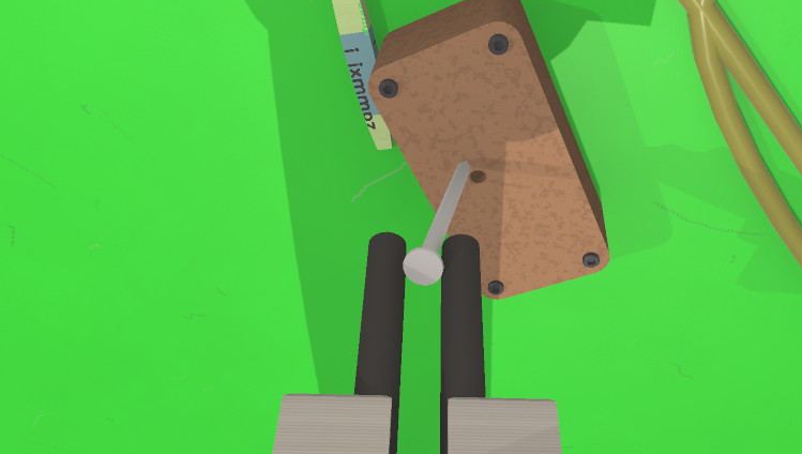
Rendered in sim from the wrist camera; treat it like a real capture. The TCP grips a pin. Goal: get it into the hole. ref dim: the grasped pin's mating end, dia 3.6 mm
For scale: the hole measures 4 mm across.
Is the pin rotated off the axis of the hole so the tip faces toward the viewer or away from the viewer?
Away
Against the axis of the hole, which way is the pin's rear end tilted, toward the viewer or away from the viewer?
Toward
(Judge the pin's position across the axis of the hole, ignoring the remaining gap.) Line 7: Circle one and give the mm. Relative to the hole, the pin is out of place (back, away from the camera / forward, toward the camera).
Forward, toward the camera, 4.9 mm
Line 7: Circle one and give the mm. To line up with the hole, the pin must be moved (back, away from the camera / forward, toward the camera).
Back, away from the camera, 4.9 mm
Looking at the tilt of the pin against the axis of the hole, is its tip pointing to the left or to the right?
Right
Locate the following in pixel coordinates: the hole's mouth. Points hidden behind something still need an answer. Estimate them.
(478, 177)
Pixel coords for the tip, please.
(466, 161)
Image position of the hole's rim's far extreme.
(477, 184)
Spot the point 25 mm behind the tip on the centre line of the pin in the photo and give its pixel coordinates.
(451, 198)
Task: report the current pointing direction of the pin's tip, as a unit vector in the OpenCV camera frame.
[0.17, -0.45, 0.88]
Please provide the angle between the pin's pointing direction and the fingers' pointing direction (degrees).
22 degrees
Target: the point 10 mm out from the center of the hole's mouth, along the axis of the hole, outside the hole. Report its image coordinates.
(476, 199)
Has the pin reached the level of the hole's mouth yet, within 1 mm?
Yes
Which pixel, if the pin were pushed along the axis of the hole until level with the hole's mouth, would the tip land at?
(466, 161)
